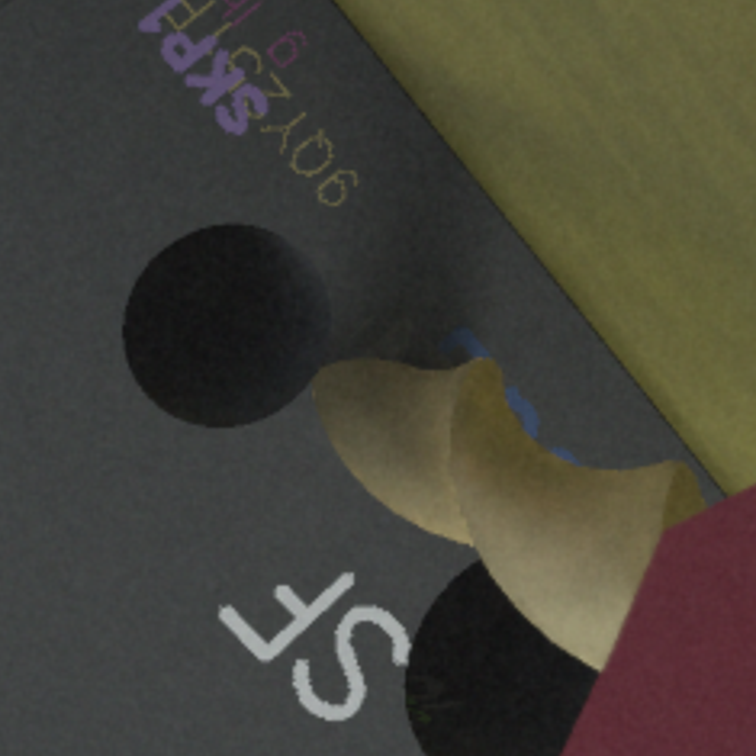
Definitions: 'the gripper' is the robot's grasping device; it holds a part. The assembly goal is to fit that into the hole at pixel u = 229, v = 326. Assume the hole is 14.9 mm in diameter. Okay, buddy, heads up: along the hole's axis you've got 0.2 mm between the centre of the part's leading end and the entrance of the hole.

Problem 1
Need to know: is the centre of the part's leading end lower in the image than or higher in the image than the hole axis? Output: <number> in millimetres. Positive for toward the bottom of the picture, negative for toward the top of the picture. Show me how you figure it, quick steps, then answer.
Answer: Leading end at (389, 398), hole at (229, 326)
Gap along the axis ≈ 0.2 mm
Pushed straight in, it lands at (389, 398)
Its miss has a component of 88.9 px toward the bottom of the picture
Scale that way ≈ 13.35 px/mm
Offset = 88.9 / 13.35 = 6.7 mm
Answer: 6.7
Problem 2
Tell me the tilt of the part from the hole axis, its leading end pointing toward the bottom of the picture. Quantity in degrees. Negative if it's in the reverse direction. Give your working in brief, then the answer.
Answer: Leading end at (389, 398)
30 mm back along its center line: (537, 496)
If it were straight, that would be at (539, 499)
The difference has a component of 3.1 px toward the top of the picture
At about 15.48 px/mm, that's 3.1 / 15.48 = 0.2 mm
Its rear end leans asin(0.2 / 30) = 0° that way
Answer: 0
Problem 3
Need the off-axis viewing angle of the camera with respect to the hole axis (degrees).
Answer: 18°
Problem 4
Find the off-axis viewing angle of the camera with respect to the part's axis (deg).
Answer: 22°
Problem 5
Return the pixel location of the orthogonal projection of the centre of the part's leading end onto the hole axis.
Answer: (229, 326)
